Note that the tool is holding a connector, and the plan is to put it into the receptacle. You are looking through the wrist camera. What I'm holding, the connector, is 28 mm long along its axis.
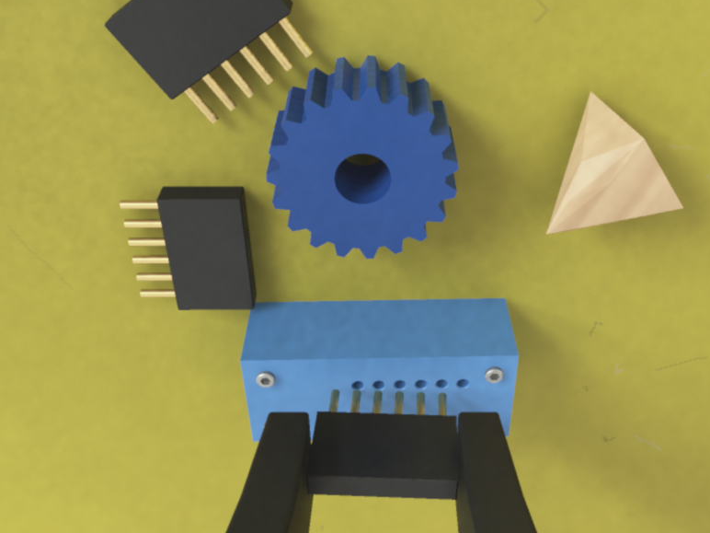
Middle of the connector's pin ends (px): (388, 393)
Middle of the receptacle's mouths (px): (410, 385)
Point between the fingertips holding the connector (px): (384, 452)
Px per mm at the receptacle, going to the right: 4.1
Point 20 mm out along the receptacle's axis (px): (414, 447)
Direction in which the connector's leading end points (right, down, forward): [0.04, -0.59, 0.80]
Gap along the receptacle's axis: 3.6 mm
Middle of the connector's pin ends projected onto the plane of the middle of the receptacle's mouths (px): (388, 383)
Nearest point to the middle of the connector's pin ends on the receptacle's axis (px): (411, 395)
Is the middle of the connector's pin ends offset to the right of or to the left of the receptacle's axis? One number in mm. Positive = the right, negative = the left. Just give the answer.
-5.3
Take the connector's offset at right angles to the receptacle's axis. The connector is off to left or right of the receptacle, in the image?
Left
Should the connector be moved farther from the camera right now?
Yes
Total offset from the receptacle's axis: 5.4 mm
